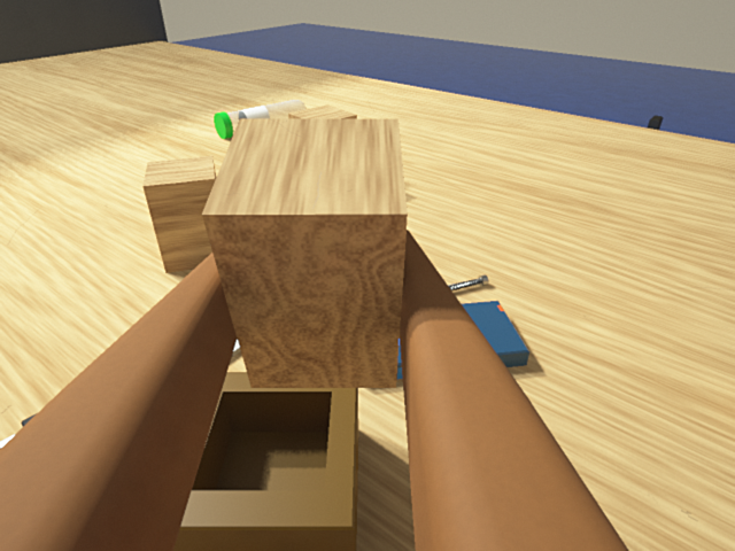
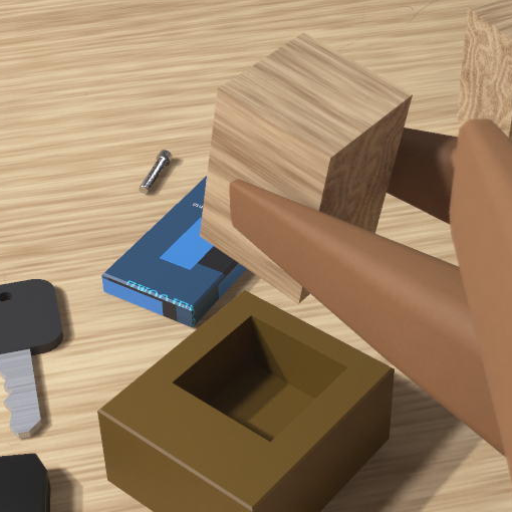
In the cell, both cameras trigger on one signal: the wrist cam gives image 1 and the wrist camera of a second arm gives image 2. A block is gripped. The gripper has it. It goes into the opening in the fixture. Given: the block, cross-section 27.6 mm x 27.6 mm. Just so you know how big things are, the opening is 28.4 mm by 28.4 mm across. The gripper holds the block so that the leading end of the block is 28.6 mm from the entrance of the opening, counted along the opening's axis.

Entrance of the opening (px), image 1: (268, 435)
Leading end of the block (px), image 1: (327, 331)
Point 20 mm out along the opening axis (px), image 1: (258, 374)
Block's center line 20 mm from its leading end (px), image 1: (321, 261)
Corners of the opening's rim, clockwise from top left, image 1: (222, 391), (332, 391), (324, 490), (190, 490)
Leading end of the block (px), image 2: (287, 237)
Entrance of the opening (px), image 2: (260, 375)
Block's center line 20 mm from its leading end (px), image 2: (300, 170)
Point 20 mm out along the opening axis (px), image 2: (258, 309)
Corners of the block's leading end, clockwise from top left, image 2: (199, 236), (277, 177), (373, 238), (298, 304)
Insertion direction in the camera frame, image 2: [0.03, 0.78, 0.62]
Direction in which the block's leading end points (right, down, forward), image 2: [-0.11, 0.70, 0.70]
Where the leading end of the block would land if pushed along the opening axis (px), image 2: (287, 331)
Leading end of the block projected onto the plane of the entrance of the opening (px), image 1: (332, 423)

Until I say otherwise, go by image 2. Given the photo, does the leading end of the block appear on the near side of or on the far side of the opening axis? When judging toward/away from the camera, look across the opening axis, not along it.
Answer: Far side

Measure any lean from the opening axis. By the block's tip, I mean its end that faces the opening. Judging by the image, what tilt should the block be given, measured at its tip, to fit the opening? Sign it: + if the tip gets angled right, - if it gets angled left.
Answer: 8°

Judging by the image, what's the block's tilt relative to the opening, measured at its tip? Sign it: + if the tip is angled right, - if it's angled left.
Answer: -8°

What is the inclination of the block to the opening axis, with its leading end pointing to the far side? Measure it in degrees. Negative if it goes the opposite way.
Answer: 6

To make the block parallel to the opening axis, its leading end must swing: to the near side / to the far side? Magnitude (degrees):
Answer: 6° to the near side

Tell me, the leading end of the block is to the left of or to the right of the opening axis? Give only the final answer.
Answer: Right

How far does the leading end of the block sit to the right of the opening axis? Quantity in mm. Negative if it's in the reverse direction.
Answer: 6.4
